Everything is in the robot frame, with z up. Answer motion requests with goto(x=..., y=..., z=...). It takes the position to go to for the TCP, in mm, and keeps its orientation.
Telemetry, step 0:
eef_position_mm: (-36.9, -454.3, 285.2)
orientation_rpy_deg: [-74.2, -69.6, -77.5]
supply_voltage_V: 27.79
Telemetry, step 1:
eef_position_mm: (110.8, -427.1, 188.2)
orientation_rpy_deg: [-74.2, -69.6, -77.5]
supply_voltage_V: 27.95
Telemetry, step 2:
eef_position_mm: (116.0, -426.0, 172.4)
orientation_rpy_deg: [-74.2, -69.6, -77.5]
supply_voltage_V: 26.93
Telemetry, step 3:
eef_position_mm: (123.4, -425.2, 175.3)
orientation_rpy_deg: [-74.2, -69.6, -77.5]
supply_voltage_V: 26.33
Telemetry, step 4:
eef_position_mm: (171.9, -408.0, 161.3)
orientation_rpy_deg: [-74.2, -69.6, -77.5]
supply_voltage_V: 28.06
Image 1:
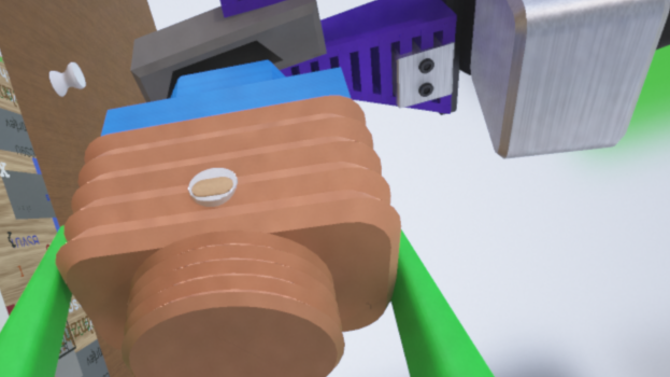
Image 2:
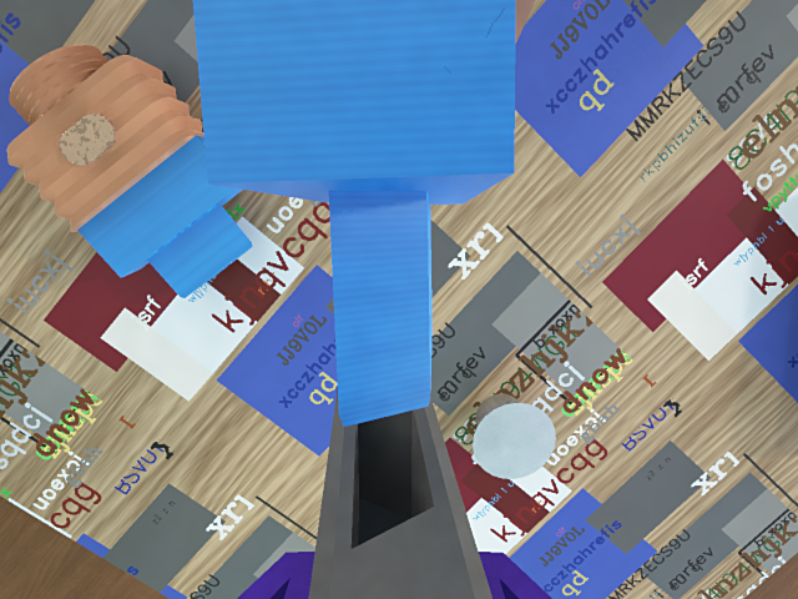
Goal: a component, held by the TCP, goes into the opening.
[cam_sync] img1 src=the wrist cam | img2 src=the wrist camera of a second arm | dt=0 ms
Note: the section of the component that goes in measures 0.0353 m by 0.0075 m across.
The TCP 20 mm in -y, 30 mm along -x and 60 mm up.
goto(x=141.9, y=-428.0, z=221.3)
